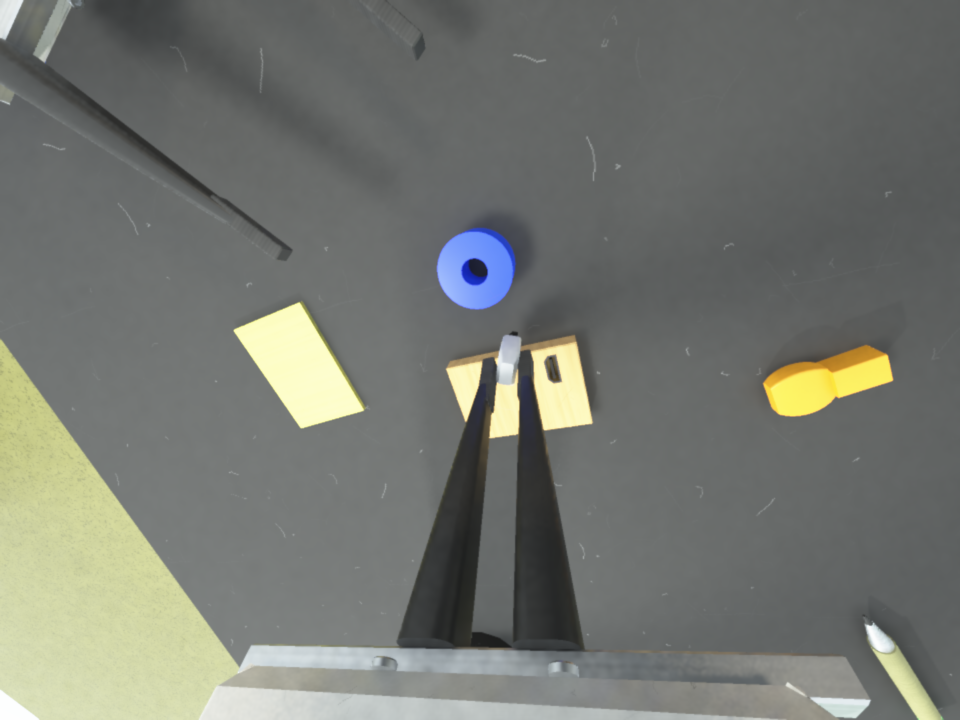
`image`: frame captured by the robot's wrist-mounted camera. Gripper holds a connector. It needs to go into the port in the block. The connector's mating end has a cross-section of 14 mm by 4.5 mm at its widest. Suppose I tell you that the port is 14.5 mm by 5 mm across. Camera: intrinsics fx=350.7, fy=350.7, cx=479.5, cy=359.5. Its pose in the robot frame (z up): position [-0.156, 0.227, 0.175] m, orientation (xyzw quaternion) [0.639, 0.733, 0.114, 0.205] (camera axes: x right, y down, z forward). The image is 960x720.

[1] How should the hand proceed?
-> Roll the connector 22 degrees anticlockwise, as seen from its tail end. Move the connector 21 mm to the right and 15 mm further from the camera. Then push it straight in.

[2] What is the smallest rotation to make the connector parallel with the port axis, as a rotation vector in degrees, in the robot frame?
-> [0, 0, 0]

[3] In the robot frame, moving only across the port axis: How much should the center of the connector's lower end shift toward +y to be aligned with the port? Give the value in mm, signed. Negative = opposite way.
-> 23

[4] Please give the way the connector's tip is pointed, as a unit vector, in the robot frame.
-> [0.00, 0.00, -1.00]
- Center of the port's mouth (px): (552, 369)
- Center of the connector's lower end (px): (511, 344)
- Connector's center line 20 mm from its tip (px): (508, 361)
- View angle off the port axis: 27 degrees
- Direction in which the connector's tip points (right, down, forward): [0.15, -0.43, 0.89]
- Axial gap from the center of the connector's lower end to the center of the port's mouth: 4 mm
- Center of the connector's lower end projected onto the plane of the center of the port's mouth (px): (512, 341)
